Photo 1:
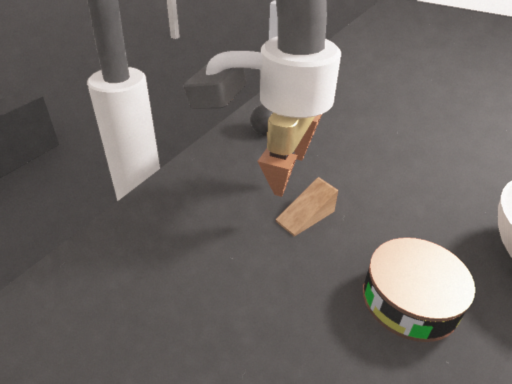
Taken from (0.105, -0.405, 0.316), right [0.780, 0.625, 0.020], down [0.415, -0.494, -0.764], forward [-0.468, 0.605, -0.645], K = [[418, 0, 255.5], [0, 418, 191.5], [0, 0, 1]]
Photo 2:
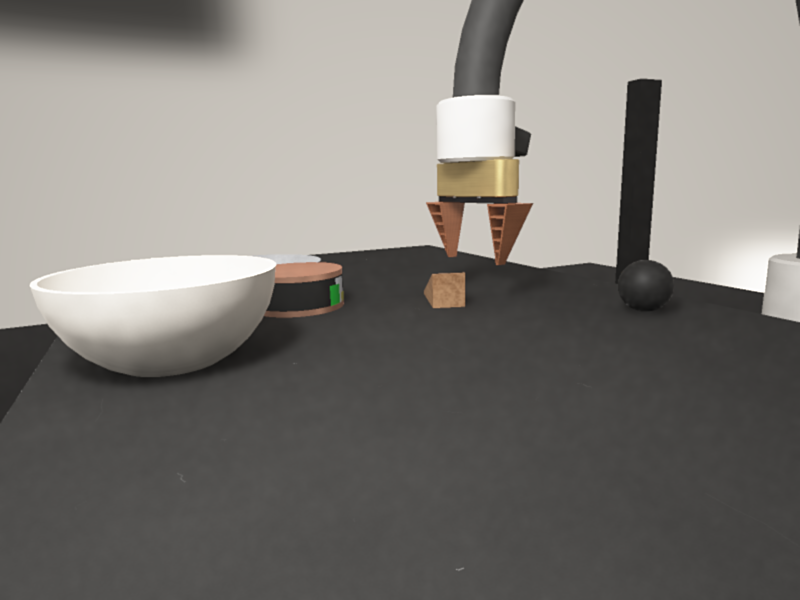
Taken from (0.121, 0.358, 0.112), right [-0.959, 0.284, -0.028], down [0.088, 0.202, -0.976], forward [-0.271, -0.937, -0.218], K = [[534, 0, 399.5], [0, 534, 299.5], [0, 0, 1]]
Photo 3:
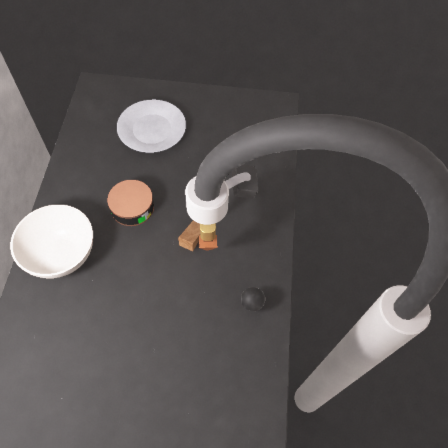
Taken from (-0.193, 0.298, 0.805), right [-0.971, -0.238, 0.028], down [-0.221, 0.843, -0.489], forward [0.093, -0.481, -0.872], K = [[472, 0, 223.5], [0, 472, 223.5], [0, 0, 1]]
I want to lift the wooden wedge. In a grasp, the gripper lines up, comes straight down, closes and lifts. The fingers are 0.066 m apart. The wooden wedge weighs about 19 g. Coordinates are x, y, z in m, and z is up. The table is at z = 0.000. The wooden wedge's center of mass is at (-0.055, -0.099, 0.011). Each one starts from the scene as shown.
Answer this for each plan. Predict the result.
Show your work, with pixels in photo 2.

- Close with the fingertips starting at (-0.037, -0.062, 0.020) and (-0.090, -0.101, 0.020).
Open fingertips: (440, 289) and (478, 277)
Their height above the table: 0.020 m
Way in: clear.
The fingers overlap it by 0.010 m from their tips.
They meet a corner or a slope.
That's too steep for friction to hold.
Answer: It slips out as the fingers close.

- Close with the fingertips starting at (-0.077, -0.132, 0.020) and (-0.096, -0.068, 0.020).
Open fingertips: (453, 273) and (499, 283)
Their height above the table: 0.020 m
Way in: clear.
Between the pads: nothing. They close 0.012 m short of it.
Answer: The fingers miss it, and close on air.
